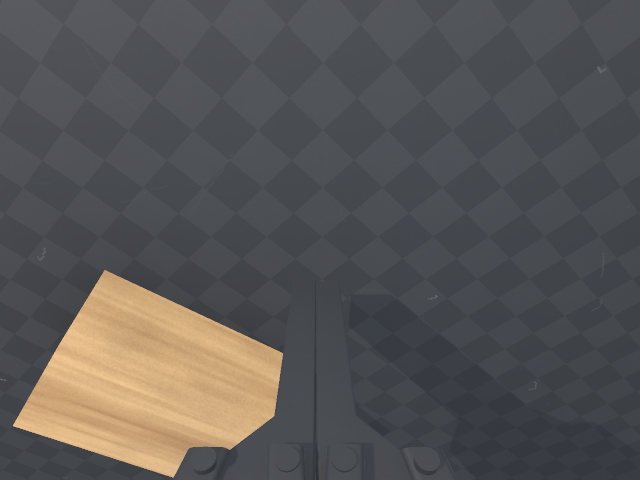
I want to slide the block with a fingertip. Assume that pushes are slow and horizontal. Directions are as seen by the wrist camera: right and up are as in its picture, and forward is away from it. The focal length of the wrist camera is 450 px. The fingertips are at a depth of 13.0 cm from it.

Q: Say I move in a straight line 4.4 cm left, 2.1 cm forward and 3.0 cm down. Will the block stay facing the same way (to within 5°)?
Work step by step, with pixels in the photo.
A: The push goes from (316, 300) to (186, 382).
In the photo, it goes mostly left.
The center of mass is at (171, 390).
The push's line passes through the center of mass.
Pushing left, through the center of mass, slides it with almost no turn.
Answer: Yes.
